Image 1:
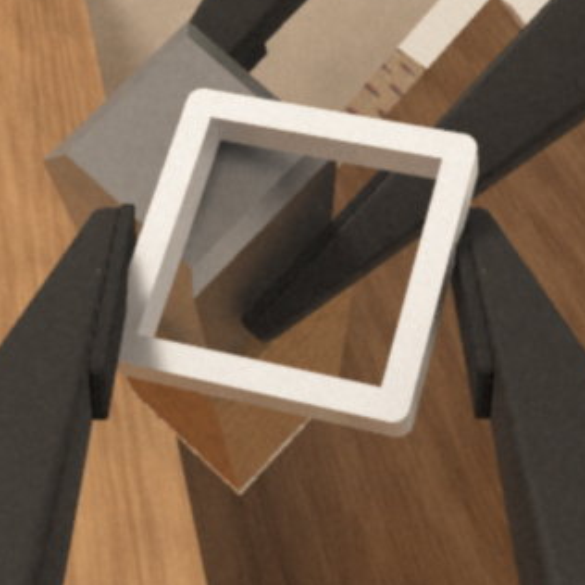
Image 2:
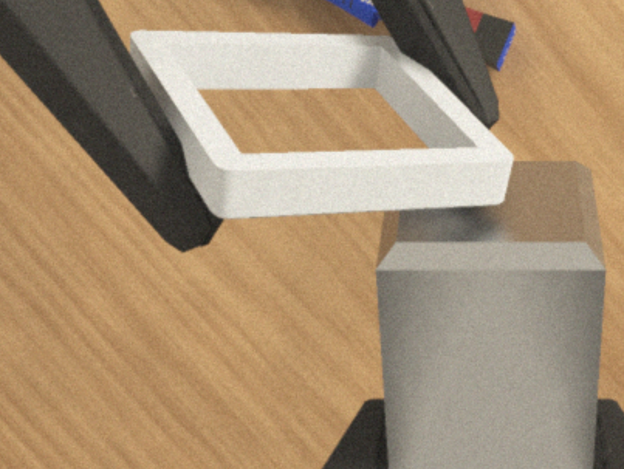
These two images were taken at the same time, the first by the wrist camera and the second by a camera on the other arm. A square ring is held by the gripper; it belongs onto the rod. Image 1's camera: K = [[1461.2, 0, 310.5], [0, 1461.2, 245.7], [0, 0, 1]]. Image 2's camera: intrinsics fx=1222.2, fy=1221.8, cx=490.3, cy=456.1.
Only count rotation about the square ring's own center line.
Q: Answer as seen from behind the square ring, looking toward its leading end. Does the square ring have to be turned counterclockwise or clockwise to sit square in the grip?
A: Counterclockwise
